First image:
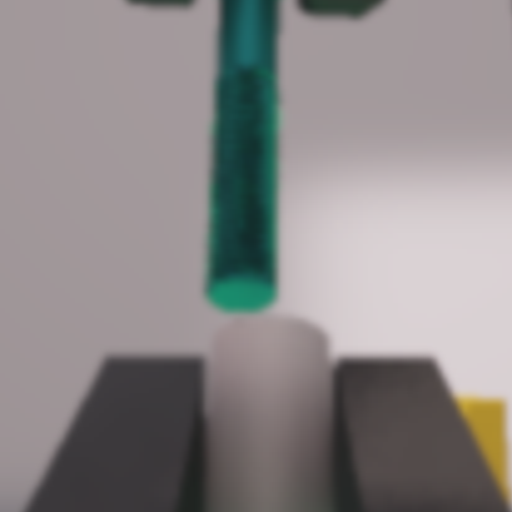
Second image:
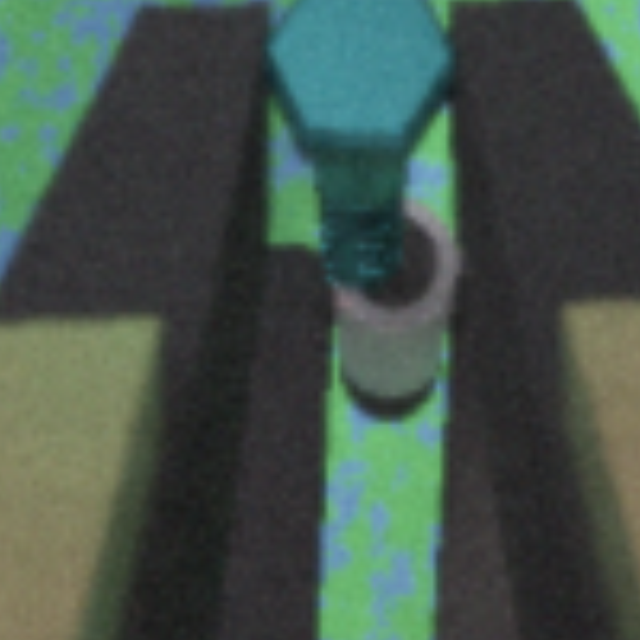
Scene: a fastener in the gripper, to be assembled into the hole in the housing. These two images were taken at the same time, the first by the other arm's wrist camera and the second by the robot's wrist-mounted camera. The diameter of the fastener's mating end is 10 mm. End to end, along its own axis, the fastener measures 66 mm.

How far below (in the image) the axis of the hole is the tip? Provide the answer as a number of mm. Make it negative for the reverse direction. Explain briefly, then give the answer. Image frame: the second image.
Tip at [362, 249], hole at [394, 260]
Gap along the axis ≈ 5.9 mm
Pushed straight in, it lands at [362, 262]
Its miss has a component of 2.2 px toward the bottom of the picture
Scale that way ≈ 8.71 px/mm
Offset = 2.2 / 8.71 = 0.3 mm
Answer: 0.3
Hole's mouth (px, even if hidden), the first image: [271, 341]
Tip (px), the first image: [241, 297]
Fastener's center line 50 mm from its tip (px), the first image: [248, 11]
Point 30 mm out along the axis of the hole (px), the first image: [272, 148]
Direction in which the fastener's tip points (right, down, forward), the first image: [0.01, 0.75, -0.66]
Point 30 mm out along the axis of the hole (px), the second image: [398, 188]
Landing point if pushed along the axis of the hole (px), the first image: [240, 339]
